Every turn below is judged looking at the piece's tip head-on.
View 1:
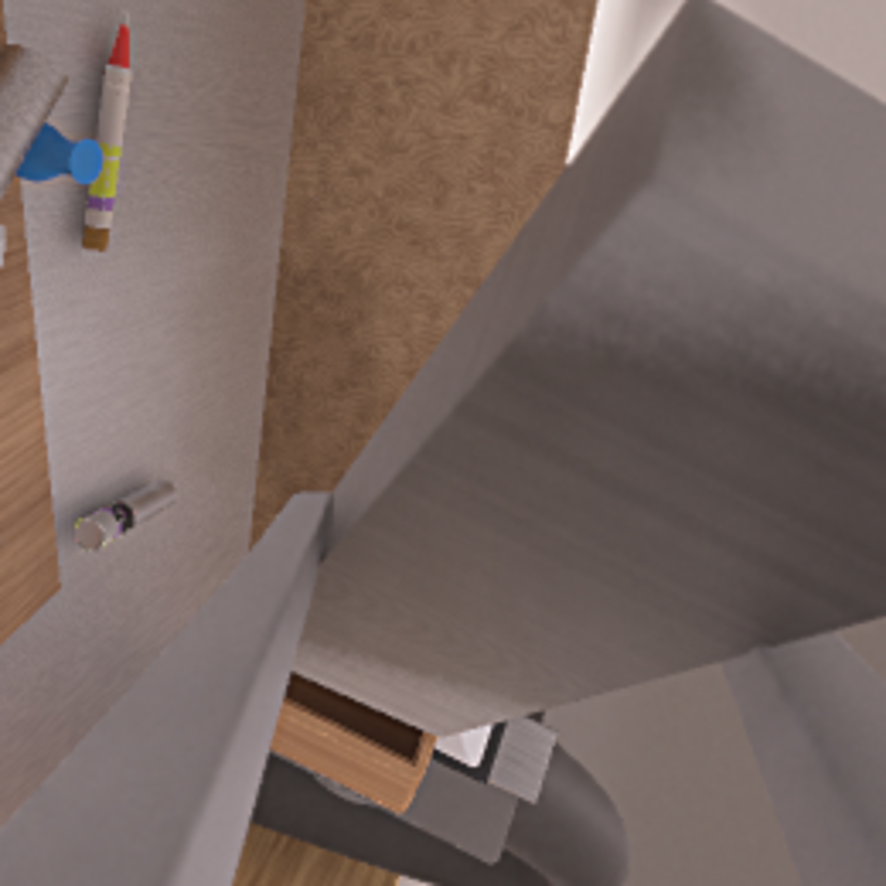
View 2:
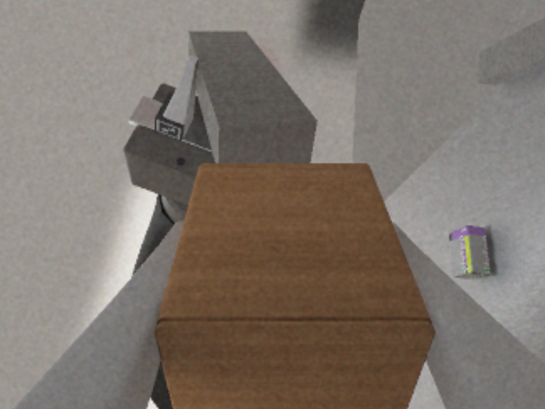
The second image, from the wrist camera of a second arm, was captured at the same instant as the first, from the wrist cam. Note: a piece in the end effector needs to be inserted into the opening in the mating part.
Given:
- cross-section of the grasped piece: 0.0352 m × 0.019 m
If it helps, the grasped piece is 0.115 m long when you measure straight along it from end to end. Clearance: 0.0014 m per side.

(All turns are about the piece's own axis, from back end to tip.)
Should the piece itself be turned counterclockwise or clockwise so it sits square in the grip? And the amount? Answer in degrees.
Clockwise, 17 degrees
